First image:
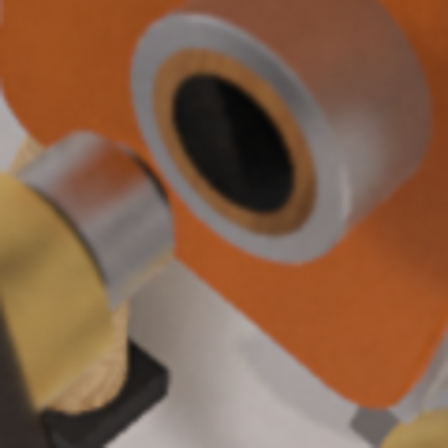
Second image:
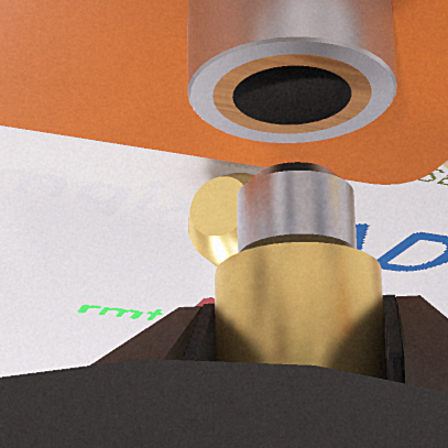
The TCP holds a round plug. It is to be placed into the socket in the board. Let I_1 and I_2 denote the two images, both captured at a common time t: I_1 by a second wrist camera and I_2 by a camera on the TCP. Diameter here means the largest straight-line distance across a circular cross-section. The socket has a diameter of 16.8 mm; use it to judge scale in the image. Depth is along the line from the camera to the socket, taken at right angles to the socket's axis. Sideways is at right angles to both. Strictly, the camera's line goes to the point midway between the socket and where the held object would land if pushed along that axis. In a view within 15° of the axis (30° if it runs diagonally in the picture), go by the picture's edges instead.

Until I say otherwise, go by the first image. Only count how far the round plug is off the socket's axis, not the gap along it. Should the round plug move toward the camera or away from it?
toward
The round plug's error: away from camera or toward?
Away from the camera.
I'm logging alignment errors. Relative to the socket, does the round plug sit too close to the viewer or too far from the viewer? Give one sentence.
It sits too far from the viewer.
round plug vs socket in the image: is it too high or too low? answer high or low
high
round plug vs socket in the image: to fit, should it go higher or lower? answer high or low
low
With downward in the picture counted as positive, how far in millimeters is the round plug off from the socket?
-3 mm
